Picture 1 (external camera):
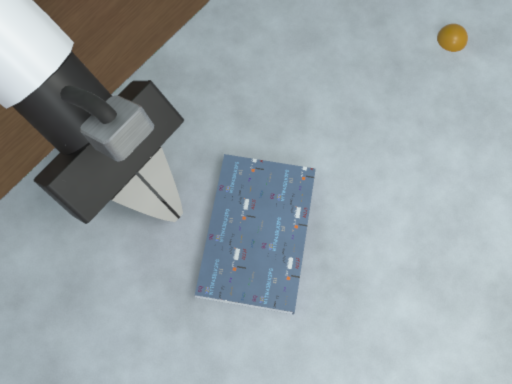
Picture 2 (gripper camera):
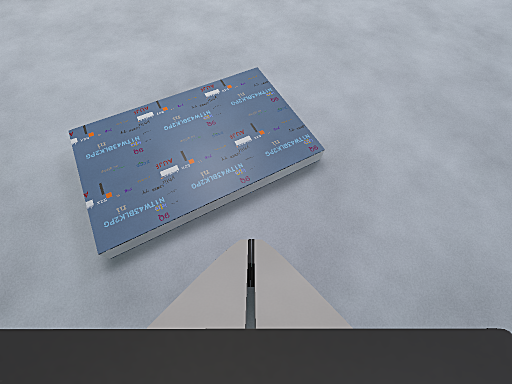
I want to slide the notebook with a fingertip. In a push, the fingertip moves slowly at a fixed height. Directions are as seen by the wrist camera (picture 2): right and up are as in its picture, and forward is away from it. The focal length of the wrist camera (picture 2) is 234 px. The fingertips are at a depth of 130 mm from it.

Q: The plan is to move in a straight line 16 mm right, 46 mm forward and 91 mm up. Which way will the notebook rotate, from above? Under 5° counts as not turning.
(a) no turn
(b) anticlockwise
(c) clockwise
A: b

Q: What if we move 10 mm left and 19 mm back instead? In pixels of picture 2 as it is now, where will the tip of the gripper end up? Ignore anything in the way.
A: (228, 259)
